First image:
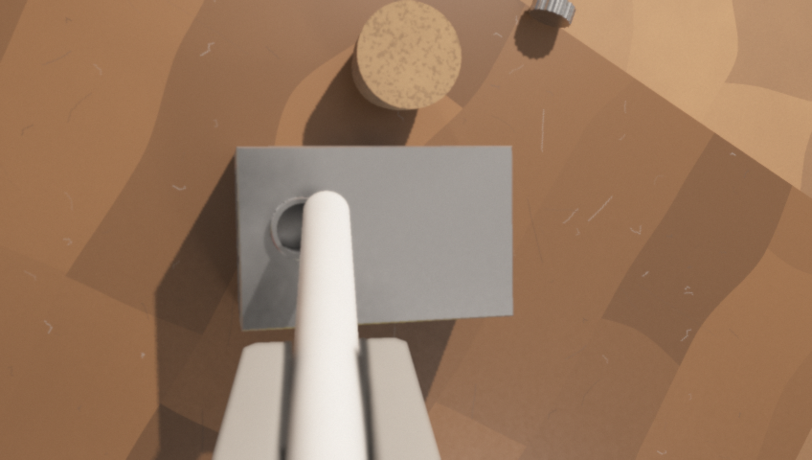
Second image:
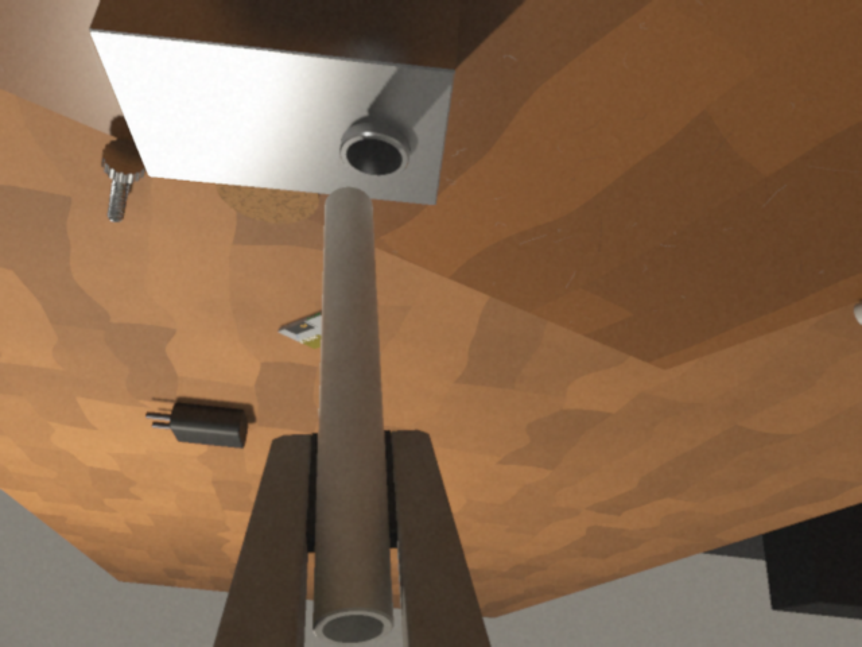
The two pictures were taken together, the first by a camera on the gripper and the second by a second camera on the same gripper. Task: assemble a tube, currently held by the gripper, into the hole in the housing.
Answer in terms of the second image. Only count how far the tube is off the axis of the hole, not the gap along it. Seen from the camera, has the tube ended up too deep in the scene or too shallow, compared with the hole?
Too deep

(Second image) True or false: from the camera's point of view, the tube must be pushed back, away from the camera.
False

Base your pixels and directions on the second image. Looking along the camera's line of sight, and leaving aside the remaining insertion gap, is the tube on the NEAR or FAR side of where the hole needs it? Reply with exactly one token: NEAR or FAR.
FAR

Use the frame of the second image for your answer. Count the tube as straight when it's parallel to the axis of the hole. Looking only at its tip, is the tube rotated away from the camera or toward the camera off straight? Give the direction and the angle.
Away from the camera, 21°

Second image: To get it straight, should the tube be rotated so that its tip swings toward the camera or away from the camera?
Toward the camera

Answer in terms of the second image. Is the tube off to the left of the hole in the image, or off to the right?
It's off to the left.

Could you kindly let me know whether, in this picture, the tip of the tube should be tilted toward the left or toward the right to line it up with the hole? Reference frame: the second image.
The tip should be tilted toward the right.

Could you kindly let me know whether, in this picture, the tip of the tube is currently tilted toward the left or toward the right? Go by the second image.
The tip is tilted toward the left.
